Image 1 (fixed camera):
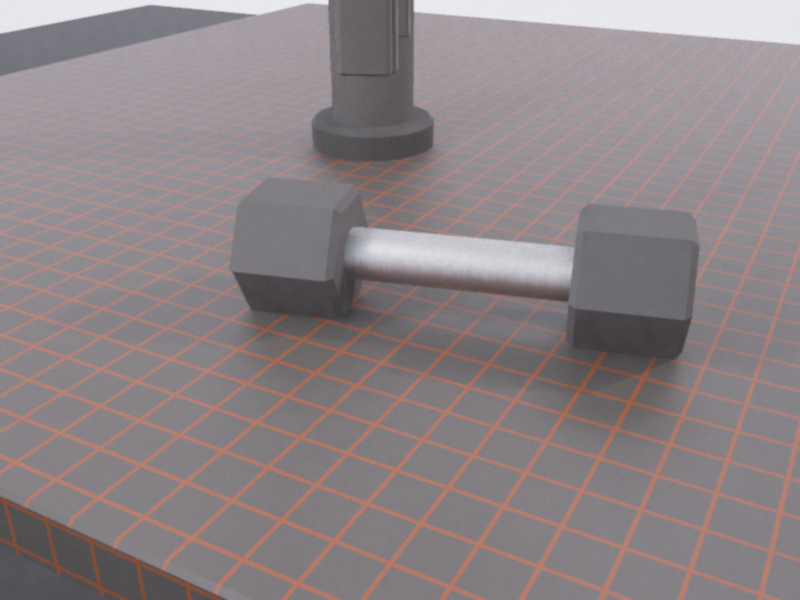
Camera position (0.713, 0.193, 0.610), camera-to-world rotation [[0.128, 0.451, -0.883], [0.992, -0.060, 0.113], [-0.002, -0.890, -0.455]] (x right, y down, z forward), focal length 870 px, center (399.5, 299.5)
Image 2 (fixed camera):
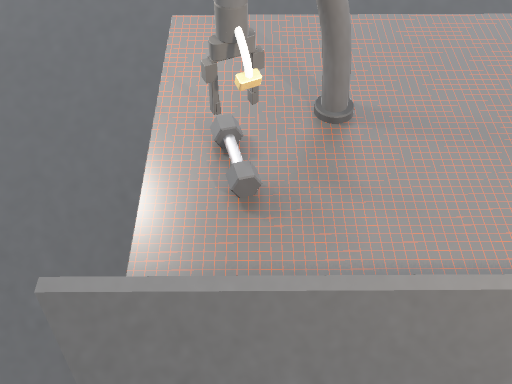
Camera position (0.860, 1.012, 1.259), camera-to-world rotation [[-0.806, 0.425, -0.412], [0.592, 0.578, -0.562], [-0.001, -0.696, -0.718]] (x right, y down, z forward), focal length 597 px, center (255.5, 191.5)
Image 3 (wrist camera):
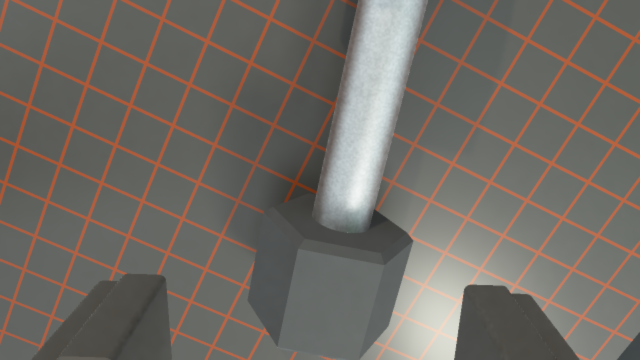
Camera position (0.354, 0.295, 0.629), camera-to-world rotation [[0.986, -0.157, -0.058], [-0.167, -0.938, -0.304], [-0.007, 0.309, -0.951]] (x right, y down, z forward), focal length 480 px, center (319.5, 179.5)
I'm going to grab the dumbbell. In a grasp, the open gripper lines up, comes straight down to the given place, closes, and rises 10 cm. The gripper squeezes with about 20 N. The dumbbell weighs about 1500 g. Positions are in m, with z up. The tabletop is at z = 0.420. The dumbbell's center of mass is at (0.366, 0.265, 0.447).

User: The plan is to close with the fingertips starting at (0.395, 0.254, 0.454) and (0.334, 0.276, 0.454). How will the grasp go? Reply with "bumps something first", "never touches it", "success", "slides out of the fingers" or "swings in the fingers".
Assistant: slides out of the fingers
